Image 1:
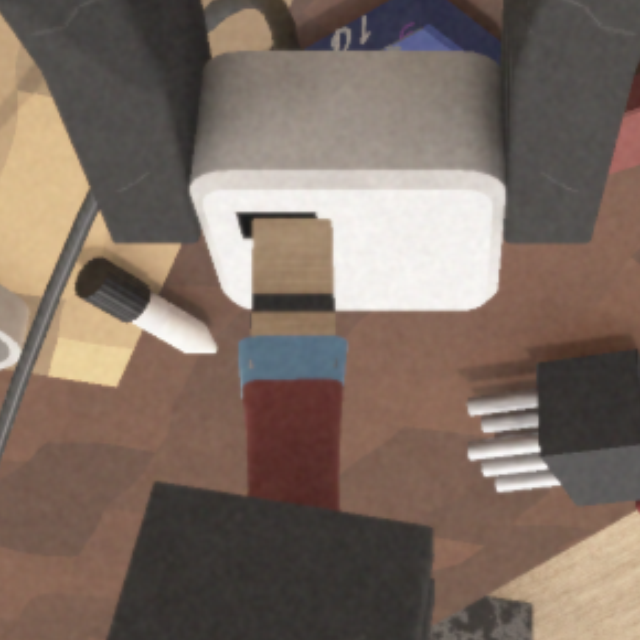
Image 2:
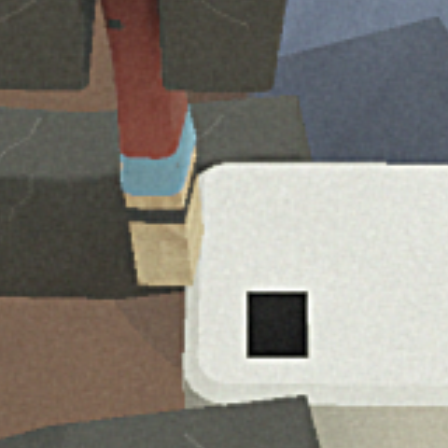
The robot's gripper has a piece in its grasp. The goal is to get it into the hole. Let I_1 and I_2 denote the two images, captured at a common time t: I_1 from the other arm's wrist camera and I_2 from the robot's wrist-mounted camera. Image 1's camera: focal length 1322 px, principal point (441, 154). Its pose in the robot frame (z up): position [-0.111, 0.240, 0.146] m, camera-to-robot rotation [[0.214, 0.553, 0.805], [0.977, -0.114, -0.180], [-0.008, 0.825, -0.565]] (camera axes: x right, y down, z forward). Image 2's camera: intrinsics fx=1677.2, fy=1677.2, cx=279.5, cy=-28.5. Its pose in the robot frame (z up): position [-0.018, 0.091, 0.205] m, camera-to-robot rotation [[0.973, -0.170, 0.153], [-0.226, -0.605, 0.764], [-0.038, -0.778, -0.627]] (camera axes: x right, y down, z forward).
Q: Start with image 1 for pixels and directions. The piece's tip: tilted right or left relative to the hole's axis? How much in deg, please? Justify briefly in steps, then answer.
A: Tip at (291, 233)
20 mm back along its center line: (293, 426)
If it were straight, that would be at (278, 433)
The difference has a component of 13.7 px right
At about 11.43 px/mm, that's 13.7 / 11.43 = 1.2 mm
Its tail end leans asin(1.2 / 20) = 3° that way, so its tip points left
Answer: left, 3°

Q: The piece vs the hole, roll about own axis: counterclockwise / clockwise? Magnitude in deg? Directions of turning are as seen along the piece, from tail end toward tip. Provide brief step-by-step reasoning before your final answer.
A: Across its tip, its midline runs from (252, 233) to (330, 233)
Matched to the hole, that would run from (252, 235) to (330, 230)
So it's rolled about 7° clockwise
Answer: clockwise, 7°

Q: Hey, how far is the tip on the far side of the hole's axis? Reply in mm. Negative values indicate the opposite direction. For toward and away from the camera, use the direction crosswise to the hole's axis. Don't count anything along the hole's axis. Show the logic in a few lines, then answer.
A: Image 1: tip at (291, 233), hole at (278, 225)
Image 2: tip at (172, 259), hole at (277, 323)
Let g be the gap along the axis, d the offset away from image 1's camera, and s the offset to the right in image 1
s ≈ 1.3 mm
In image 1 it looks 0.6 mm out along the axis: 0.89 g + 0.46 d = 0.6
In image 2 it looks -10.5 mm across the axis (right is positive): 1.0 d + 0.1 s = -10.5
Solving: g = 6.2 mm, d = -10.6 mm
Answer: -10.6

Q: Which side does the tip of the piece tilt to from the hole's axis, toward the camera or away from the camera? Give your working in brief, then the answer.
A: If it were straight, the piece would be seen about 63° from end-on
It's seen about 57° from end-on
Its tail end leans 63 - 57 = 6° toward the camera, so its tip points away from the camera
Answer: away

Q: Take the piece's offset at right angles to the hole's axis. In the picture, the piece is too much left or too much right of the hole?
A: Too much right

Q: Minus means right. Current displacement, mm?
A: -1.3 mm
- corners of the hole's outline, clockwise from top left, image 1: (234, 211), (316, 211), (321, 239), (242, 239)
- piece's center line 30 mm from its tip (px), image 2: (138, 11)
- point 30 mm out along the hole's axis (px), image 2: (284, 101)
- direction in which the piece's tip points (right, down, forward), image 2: [0.06, 0.82, 0.56]
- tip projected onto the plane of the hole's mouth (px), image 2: (173, 301)
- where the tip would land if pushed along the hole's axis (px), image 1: (295, 176)

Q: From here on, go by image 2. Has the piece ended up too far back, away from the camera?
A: Yes

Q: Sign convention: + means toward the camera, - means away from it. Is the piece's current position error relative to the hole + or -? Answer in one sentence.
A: The error is -.
